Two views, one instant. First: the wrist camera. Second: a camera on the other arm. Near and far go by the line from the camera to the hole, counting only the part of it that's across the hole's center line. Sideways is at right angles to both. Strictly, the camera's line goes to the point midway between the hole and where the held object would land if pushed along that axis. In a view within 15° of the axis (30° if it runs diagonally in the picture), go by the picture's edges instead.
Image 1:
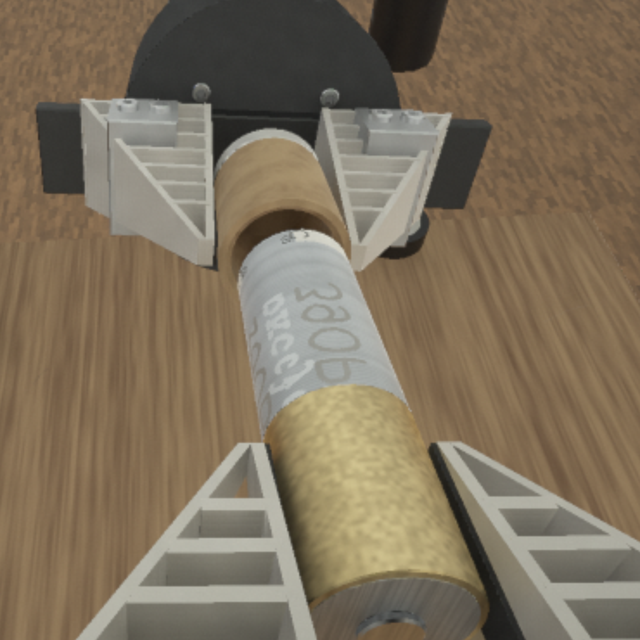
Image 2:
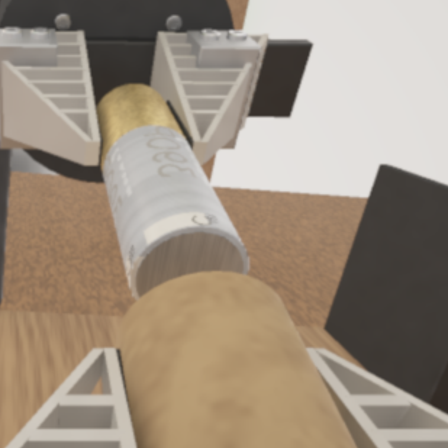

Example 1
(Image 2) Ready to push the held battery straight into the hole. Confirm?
No. Shift the held battery 1.3 mm left and 2.7 mm farther from the camera. Then slide it straight in.
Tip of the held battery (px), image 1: x=293, y=278
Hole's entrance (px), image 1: x=284, y=261
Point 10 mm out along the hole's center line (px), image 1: x=290, y=287
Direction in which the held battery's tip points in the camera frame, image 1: [-0.01, -0.66, 0.75]
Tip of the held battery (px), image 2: x=189, y=277
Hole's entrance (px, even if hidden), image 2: x=199, y=336
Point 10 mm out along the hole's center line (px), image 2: x=187, y=296
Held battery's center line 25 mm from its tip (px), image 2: x=161, y=204
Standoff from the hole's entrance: 11.9 mm
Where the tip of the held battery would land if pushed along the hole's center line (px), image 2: x=204, y=323
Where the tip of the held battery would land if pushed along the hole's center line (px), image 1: x=285, y=248
